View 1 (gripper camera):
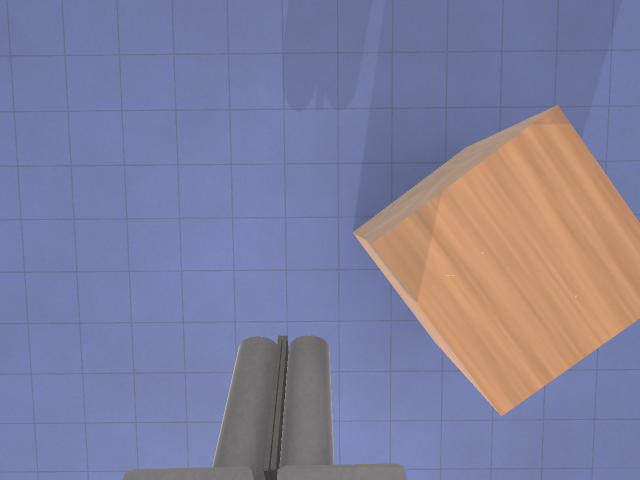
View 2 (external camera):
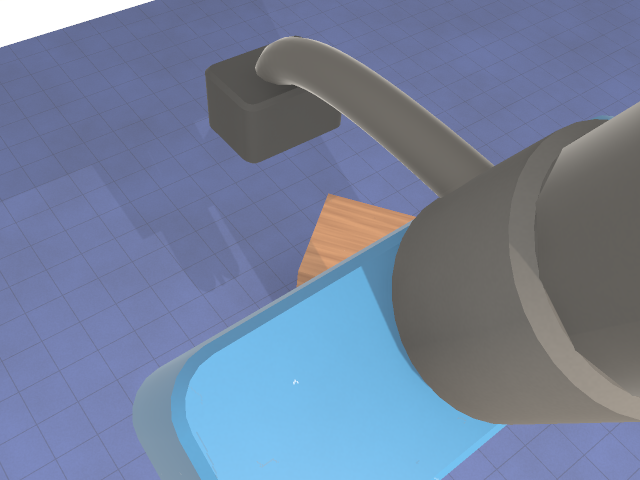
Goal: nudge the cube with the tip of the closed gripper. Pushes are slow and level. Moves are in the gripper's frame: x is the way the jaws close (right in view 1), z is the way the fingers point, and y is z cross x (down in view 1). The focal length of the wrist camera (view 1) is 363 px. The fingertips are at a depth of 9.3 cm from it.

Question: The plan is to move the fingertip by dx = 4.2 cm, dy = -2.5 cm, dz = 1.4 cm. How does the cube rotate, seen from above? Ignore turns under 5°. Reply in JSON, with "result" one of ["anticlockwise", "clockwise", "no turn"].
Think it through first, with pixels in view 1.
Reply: The push goes from (284, 354) to (449, 237).
In view 1, it goes mostly right.
The center of mass is at (479, 253). Projected to the push's height, it's at (502, 258).
The push's line passes above the center of mass.
Pushing right, above the center of mass, turns it clockwise.
Answer: {"result": "clockwise"}
